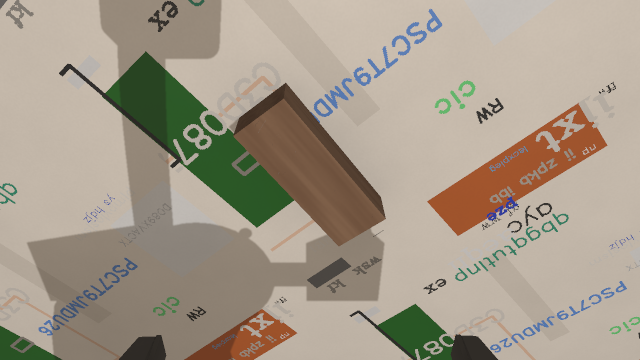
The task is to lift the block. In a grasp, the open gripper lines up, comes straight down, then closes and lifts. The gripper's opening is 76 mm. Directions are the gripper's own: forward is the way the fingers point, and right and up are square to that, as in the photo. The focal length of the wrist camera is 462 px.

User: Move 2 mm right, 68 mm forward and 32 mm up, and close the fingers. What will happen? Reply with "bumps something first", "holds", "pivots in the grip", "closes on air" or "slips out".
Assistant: holds

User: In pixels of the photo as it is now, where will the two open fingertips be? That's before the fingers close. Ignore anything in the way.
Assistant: [207, 124] and [422, 125]

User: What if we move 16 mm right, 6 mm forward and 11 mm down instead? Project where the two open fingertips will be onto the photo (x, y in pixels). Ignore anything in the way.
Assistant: [233, 354] and [497, 353]

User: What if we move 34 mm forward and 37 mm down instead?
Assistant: [205, 334] and [412, 334]
